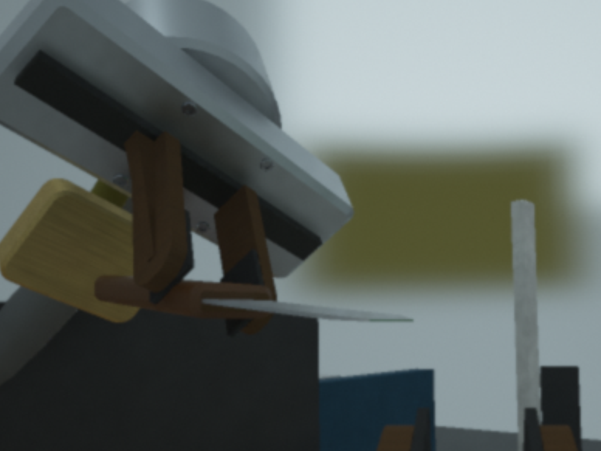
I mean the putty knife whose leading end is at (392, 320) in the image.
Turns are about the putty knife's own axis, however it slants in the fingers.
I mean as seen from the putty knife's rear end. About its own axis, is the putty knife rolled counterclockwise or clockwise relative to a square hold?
Clockwise
